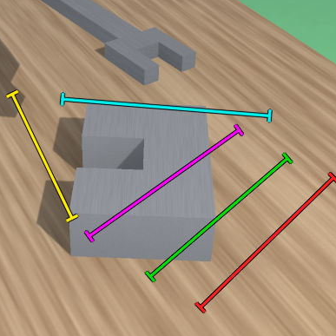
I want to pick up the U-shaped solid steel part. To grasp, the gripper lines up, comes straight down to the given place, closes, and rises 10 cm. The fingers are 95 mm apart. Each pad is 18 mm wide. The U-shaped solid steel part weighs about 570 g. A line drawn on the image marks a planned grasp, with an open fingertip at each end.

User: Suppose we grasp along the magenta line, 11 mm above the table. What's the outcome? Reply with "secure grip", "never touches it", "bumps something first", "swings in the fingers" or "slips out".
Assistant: bumps something first
